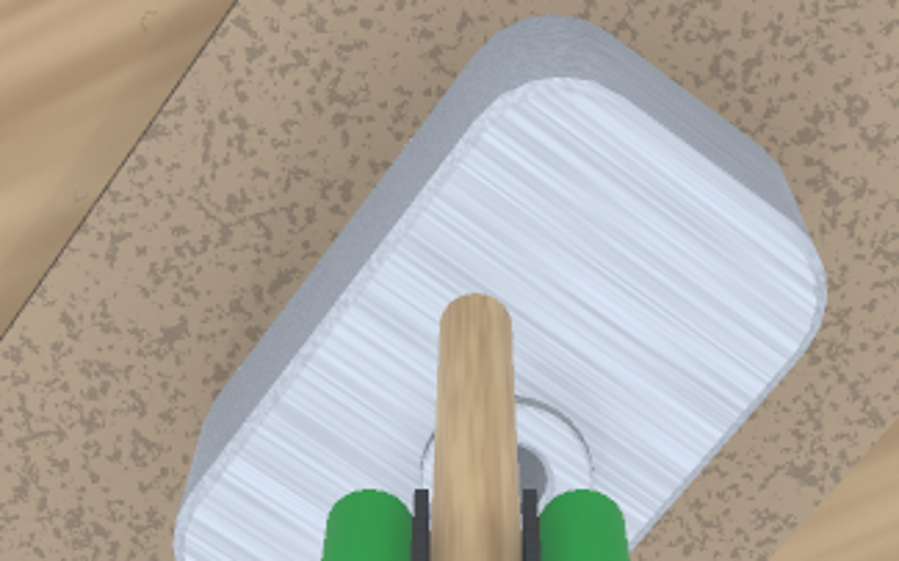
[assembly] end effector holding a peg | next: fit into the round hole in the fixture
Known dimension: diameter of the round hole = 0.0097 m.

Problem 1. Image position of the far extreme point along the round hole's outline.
x=507, y=520
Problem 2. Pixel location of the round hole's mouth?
x=506, y=484
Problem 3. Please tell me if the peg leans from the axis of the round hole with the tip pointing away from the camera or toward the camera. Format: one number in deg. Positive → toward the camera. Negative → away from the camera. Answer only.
0
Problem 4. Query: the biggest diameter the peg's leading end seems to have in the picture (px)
73
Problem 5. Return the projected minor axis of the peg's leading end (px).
67
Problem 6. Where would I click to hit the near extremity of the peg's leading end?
x=475, y=293
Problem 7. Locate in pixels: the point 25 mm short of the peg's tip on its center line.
x=475, y=421
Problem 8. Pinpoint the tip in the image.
x=475, y=327
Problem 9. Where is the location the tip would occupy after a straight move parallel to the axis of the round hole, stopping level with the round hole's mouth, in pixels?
x=475, y=294
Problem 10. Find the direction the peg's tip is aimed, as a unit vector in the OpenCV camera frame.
[0.00, -0.43, 0.90]
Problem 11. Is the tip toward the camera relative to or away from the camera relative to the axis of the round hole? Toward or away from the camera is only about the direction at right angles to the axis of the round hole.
Toward
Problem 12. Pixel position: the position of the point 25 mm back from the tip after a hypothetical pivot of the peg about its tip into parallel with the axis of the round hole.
x=475, y=421
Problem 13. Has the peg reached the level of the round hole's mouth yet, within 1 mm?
No
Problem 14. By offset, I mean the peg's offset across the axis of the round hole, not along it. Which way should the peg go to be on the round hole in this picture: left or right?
right
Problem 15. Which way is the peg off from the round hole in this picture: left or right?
left
